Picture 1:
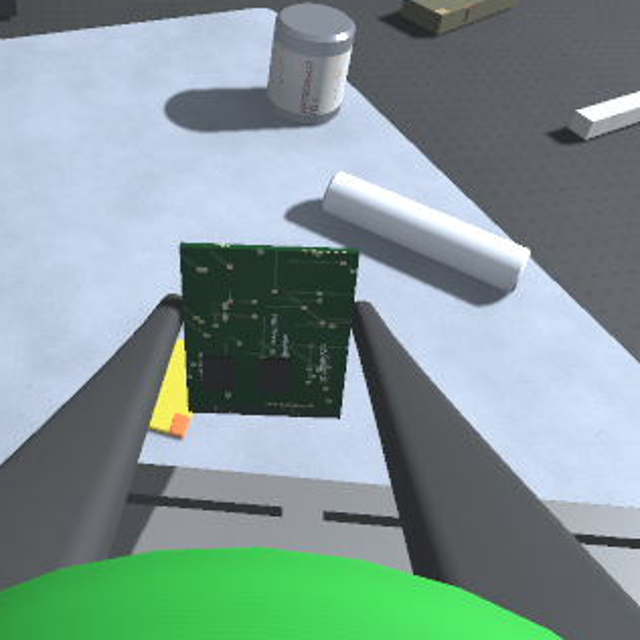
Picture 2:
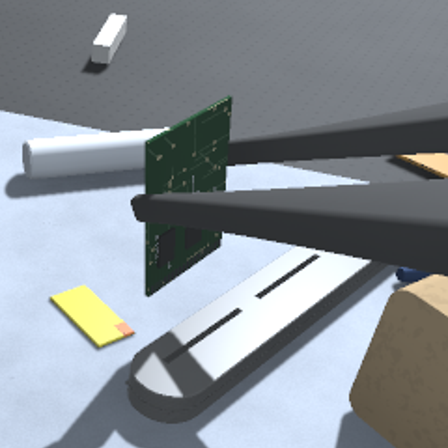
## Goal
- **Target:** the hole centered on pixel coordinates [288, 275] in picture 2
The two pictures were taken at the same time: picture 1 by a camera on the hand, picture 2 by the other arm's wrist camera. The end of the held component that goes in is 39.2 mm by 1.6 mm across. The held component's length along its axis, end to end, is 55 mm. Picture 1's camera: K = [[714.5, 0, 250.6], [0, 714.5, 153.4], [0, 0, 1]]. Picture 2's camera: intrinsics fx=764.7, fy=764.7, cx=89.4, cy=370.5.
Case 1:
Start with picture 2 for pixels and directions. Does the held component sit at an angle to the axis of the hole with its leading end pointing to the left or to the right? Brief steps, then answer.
Leading end at [184, 270]
50 mm back along its center line: [189, 133]
If it were straight, that would be at [209, 133]
The difference has a component of 18.7 px to the left
At about 3.33 px/mm, that's 18.7 / 3.33 = 5.6 mm
Its top leans asin(5.6 / 50) = 6° that way, so its leading end points to the right
Final answer: Right
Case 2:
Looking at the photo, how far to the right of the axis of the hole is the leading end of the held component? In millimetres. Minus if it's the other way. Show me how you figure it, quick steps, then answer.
Leading end at [184, 270], hole at [288, 275]
Gap along the axis ≈ 7.2 mm
Pushed straight in, it lands at [181, 287]
Its miss has a component of 101.6 px to the left
Scale that way ≈ 2.84 px/mm
Offset = 101.6 / 2.84 = 35.8 mm
Final answer: -35.8
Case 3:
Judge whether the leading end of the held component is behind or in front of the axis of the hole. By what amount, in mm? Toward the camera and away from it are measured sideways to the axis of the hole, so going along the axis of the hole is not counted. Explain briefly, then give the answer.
Picture 2: leading end at [184, 270], hole at [288, 275]
Picture 1: leading end at [264, 413], hole at [405, 523]
Let g be the gap along the axis, d the offset away from picture 2's camera, and s the offset to the right in picture 2
s ≈ -35.8 mm
In picture 2 it looks -7.0 mm out along the axis: 0.84 g + 0.55 d + 0.04 s = -7.0
In picture 1 it looks -41.6 mm across the axis (right is positive): 0.54 d + 0.84 s = -41.6
Solving: g = 7.3 mm, d = -21.3 mm
Final answer: In front, 21.3 mm
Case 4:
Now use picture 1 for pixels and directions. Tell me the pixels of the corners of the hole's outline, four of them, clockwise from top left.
[322, 510], [486, 525], [488, 535], [323, 520]
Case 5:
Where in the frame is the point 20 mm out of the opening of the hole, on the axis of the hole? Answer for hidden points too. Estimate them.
[424, 479]
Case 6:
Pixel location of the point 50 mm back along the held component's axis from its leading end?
[268, 264]
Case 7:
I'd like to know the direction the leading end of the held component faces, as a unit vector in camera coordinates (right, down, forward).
[-0.01, 0.85, 0.52]
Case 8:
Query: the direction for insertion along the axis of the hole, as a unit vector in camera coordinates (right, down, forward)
[-0.09, 0.80, 0.60]
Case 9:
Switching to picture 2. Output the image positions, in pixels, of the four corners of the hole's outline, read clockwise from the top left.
[254, 296], [315, 253], [320, 256], [259, 299]
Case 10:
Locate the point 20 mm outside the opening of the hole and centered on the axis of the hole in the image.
[302, 228]
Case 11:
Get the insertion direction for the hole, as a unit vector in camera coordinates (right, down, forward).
[-0.06, 0.73, 0.68]
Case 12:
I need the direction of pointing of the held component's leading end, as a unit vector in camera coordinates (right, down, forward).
[0.05, 0.73, 0.68]
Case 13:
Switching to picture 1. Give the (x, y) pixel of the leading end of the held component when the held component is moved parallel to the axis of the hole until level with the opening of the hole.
[261, 429]
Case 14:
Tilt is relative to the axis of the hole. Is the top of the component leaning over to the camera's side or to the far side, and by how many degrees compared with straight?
To the far side, 3 degrees.
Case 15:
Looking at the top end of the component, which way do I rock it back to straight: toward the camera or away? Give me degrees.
Toward the camera, 3°
